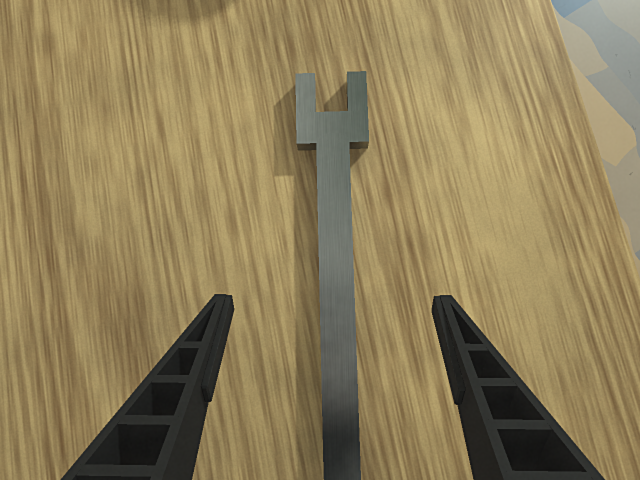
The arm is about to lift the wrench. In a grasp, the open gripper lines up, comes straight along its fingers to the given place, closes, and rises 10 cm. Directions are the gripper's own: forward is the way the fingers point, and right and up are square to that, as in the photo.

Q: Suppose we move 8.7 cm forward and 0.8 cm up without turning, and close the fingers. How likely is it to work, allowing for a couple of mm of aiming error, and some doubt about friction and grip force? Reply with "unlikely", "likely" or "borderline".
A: borderline

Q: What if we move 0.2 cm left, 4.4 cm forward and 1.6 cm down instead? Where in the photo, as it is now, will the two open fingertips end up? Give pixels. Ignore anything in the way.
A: [250, 261] and [405, 262]

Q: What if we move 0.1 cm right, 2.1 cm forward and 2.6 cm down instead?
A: [252, 313] and [417, 314]

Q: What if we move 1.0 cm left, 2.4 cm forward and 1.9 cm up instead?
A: [211, 221] and [399, 221]

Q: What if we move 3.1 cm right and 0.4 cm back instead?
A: [319, 310] and [524, 311]
